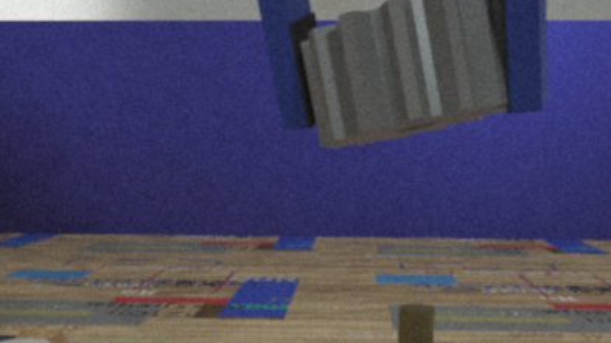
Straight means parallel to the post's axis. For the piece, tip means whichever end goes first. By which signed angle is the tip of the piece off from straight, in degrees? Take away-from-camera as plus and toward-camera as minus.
-3°

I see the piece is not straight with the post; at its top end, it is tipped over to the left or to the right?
It is tipped to the left.

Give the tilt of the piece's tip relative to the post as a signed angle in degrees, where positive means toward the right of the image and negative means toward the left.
+12°

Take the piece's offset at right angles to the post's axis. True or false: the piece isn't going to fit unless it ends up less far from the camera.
False

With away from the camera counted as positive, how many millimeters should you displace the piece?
6.1 mm

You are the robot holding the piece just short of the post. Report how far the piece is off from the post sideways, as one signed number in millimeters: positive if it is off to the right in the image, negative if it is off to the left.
-1.2 mm

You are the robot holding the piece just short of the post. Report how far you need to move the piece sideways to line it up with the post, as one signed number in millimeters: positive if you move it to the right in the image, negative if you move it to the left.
+1.2 mm

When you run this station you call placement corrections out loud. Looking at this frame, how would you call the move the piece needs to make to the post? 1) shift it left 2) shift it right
2
